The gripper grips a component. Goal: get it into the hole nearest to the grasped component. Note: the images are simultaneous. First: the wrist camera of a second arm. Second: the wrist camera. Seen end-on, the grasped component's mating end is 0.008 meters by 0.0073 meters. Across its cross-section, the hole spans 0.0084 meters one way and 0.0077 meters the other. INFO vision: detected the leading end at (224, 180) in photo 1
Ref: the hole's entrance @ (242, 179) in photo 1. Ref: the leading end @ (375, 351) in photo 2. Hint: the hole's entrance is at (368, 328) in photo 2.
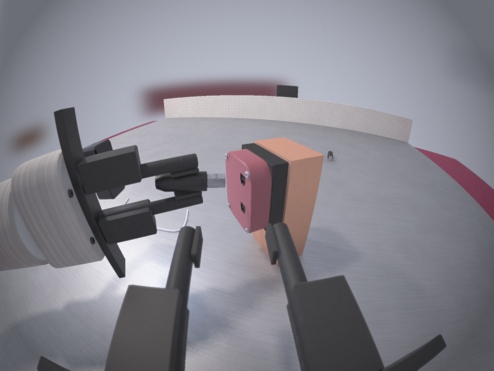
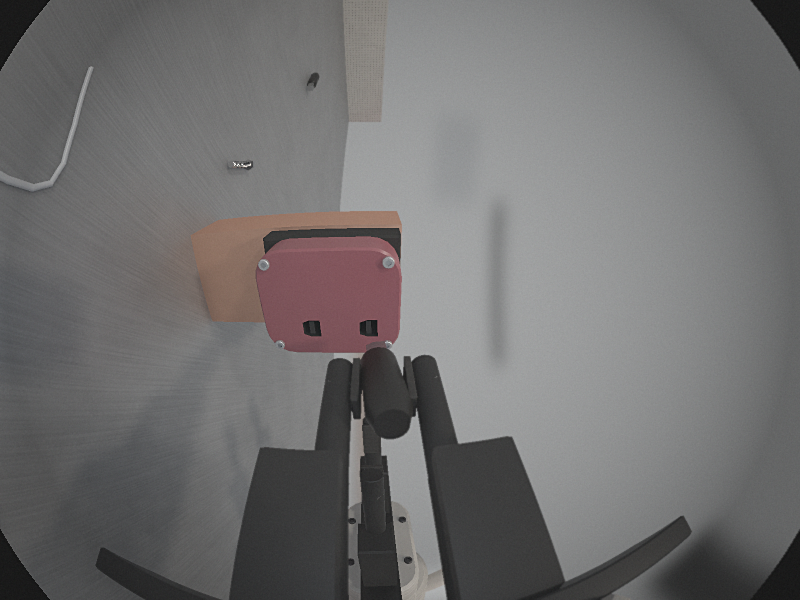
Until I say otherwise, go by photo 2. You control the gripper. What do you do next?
Swing the component's rear end 4.1° left and 15.7° away from the camera, pivoting on its leading end. Move the component 2.9 mm left and 1.2 mm toward the camera. Then slide it straight in.
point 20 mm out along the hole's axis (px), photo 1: (215, 185)
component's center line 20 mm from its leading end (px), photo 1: (195, 181)
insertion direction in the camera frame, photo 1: [0.90, -0.21, 0.38]
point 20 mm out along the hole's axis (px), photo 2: (368, 359)
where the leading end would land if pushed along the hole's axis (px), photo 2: (375, 330)
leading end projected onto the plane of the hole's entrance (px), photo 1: (243, 176)
